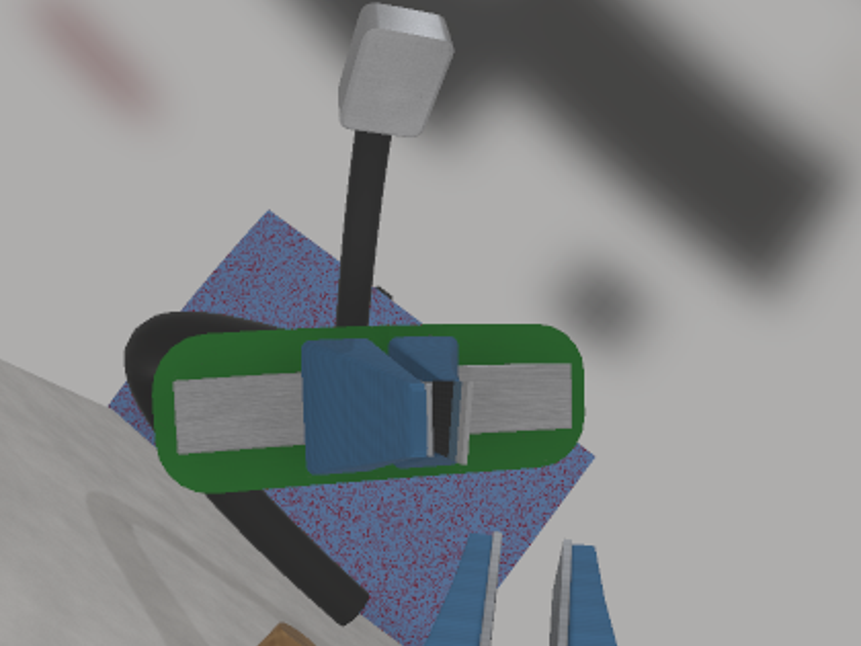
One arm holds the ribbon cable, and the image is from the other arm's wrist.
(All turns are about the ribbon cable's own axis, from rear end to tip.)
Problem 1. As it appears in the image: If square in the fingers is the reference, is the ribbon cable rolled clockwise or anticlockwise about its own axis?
Clockwise

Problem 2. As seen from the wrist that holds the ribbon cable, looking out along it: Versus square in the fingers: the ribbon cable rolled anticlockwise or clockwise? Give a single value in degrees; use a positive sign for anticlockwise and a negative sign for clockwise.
6

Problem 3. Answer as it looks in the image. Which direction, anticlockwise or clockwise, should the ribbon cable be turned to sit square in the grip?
Anticlockwise

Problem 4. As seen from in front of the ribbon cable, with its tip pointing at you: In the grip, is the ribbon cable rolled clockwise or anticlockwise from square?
Clockwise
